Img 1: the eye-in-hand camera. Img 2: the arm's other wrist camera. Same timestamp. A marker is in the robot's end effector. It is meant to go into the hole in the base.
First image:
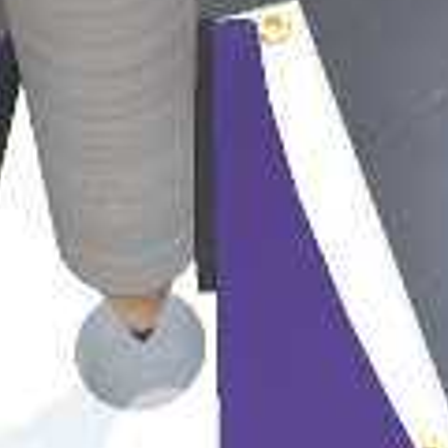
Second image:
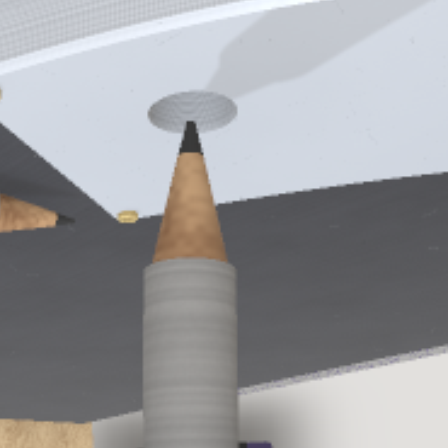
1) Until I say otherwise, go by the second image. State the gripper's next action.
Tilt the marker's back end 3° to the right, pivoting on its leading end. Shift the marker 1 mm toward the viewer. Then push it straight in.
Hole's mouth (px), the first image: [140, 347]
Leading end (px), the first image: [142, 336]
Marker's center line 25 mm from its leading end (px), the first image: [132, 253]
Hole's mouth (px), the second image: [192, 113]
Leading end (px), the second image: [190, 122]
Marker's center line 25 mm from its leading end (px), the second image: [190, 237]
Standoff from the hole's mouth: 2 mm
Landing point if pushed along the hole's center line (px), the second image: [190, 115]
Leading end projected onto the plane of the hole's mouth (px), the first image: [143, 340]

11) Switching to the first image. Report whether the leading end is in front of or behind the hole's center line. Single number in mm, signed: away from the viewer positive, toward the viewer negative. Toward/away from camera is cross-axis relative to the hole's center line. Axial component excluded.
1
